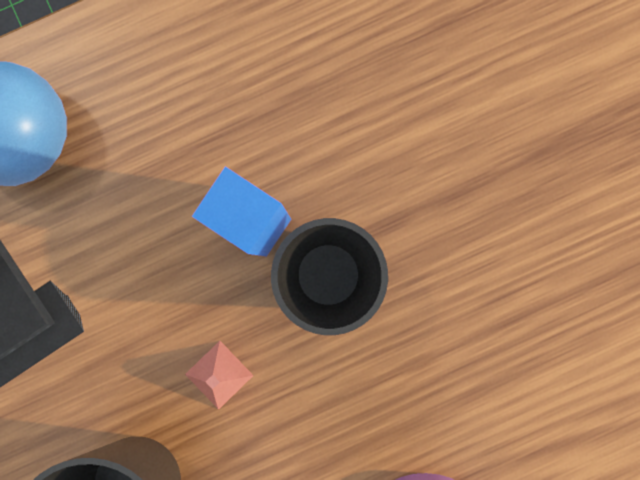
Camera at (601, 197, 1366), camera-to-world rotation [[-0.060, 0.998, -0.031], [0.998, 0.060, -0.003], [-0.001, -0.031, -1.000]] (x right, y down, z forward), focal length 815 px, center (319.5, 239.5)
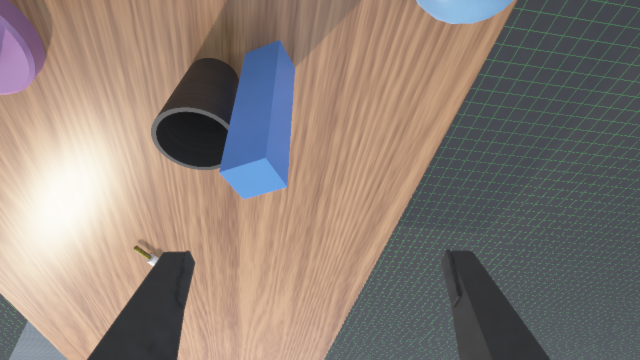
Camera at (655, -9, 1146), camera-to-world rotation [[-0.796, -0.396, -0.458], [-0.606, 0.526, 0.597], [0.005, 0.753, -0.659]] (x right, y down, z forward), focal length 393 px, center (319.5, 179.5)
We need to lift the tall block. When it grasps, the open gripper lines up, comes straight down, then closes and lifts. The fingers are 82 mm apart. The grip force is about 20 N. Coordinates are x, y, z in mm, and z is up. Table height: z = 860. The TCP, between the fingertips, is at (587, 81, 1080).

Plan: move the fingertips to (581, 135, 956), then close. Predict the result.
It's held firmly, and lifts cleanly.

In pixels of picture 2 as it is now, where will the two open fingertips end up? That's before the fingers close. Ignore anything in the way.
(206, 120) and (338, 119)
